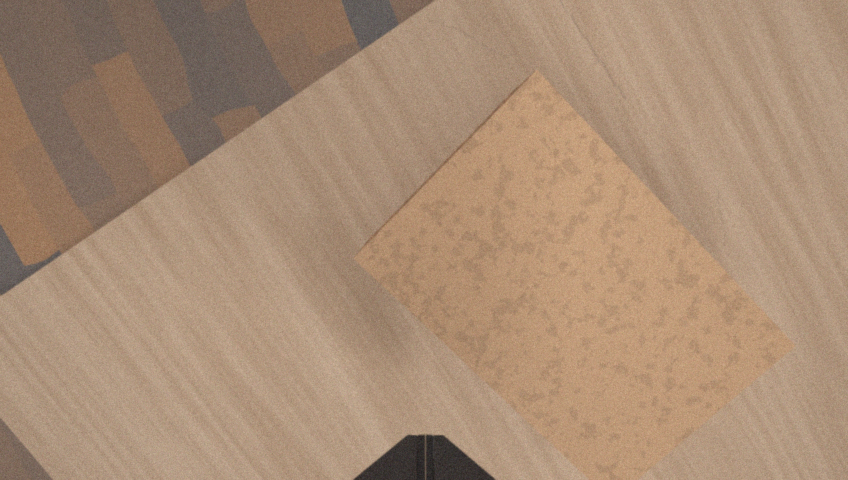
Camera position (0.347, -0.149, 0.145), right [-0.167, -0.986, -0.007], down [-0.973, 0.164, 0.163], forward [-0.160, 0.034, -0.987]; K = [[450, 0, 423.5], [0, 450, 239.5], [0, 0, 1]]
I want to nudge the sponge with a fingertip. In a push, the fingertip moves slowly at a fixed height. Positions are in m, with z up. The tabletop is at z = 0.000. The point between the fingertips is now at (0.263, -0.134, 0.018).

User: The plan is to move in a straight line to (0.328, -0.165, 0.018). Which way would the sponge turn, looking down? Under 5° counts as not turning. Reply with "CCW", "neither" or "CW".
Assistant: CW

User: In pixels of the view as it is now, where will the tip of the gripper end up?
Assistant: (495, 221)

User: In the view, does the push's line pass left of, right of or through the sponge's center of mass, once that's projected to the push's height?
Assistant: Left of it

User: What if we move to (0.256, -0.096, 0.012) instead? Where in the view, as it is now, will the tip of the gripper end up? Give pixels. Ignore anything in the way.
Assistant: (315, 467)
